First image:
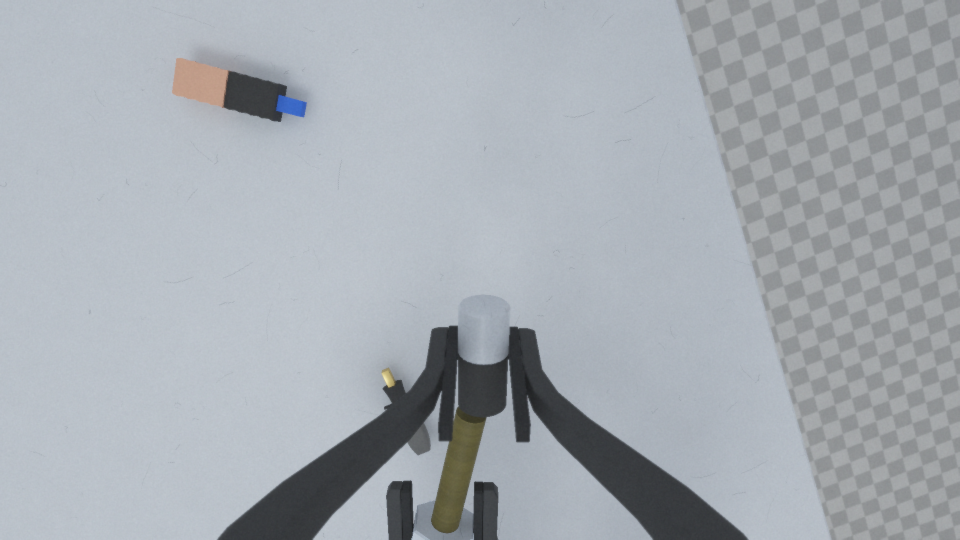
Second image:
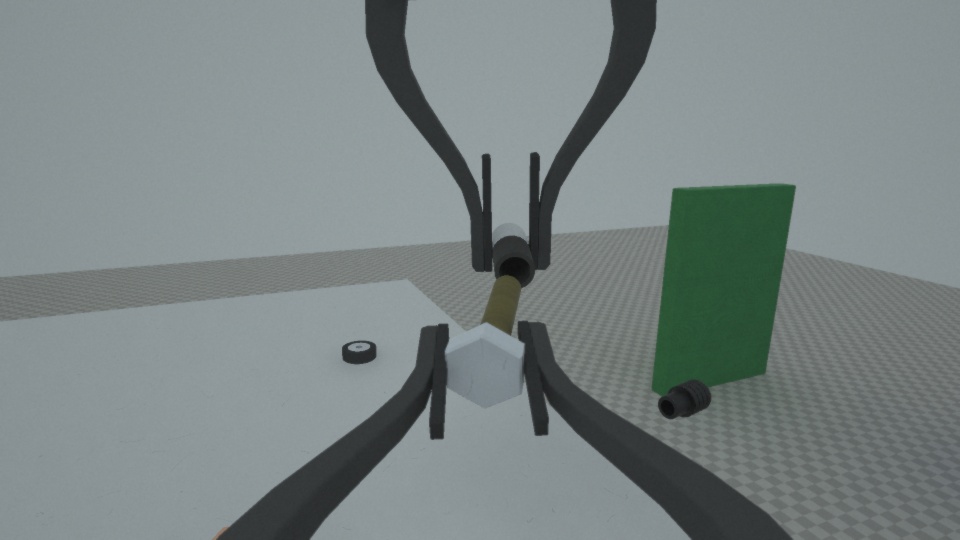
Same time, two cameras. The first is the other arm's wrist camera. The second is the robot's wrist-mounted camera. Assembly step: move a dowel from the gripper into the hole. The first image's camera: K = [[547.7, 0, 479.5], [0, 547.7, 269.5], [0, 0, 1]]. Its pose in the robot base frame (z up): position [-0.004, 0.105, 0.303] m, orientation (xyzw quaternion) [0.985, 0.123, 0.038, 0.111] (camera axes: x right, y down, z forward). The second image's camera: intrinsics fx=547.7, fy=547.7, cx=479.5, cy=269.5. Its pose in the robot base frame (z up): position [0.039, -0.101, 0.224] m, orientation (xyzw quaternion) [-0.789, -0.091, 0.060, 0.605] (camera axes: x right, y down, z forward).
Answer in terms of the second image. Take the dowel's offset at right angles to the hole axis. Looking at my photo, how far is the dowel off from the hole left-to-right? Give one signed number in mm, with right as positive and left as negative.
-2.9 mm
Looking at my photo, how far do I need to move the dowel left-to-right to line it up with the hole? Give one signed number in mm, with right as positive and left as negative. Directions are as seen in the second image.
+2.9 mm
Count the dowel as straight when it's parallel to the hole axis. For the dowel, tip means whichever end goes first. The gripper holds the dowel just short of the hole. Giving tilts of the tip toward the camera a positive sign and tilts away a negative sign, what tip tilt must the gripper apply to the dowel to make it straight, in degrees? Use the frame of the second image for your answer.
+2°
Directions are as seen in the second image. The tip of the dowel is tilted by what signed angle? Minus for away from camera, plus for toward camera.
-2°
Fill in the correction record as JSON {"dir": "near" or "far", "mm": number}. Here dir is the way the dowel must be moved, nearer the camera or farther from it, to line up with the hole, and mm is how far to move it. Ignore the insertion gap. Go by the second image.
{"dir": "near", "mm": 2.3}
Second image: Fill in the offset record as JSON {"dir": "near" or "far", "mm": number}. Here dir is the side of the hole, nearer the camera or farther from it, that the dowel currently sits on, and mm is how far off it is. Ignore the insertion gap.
{"dir": "far", "mm": 2.3}
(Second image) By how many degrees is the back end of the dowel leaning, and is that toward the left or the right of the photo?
11°, toward the left.
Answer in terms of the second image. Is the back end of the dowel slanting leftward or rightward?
It slants leftward.
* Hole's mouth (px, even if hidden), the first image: (482, 402)
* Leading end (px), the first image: (471, 413)
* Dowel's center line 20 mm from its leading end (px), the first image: (456, 476)
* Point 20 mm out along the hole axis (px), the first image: (480, 468)
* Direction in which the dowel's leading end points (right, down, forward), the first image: [0.20, -0.91, -0.36]
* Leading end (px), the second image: (507, 288)
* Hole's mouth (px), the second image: (514, 271)
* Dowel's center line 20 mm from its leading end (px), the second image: (497, 323)
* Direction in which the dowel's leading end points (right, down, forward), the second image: [0.16, -0.40, 0.90]
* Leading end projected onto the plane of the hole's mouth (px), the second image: (506, 280)
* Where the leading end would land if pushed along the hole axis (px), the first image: (471, 395)
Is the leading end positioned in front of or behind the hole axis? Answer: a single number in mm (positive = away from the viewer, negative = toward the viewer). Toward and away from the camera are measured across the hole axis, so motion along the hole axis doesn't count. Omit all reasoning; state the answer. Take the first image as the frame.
2.7
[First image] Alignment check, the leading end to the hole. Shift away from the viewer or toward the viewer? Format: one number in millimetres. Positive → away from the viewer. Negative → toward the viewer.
-2.7
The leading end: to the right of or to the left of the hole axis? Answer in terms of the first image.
Left
